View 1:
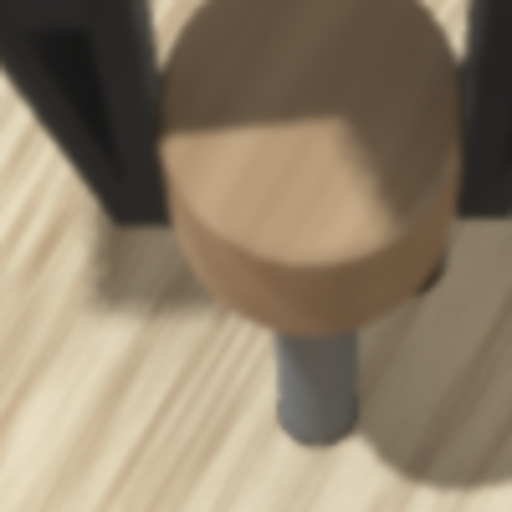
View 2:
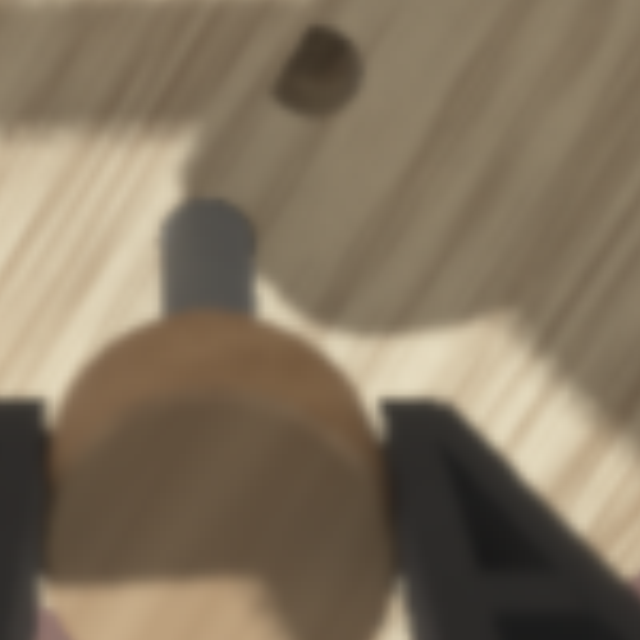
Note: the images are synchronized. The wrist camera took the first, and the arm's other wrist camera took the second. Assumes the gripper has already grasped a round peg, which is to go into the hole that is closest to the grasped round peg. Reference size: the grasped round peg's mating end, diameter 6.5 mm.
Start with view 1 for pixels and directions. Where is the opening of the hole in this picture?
(317, 407)
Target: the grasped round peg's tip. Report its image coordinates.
(317, 404)
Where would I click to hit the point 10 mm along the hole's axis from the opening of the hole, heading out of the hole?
(316, 338)
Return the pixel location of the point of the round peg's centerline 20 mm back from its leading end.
(314, 250)
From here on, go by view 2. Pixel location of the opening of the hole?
(207, 242)
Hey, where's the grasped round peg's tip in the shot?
(206, 241)
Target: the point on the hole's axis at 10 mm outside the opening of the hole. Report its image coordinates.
(210, 317)
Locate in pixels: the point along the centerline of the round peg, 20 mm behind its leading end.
(212, 406)
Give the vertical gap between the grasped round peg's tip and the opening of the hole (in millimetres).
0
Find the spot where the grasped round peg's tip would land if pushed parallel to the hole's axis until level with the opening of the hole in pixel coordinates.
(206, 240)
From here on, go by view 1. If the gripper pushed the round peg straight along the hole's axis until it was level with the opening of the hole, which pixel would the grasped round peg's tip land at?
(317, 405)
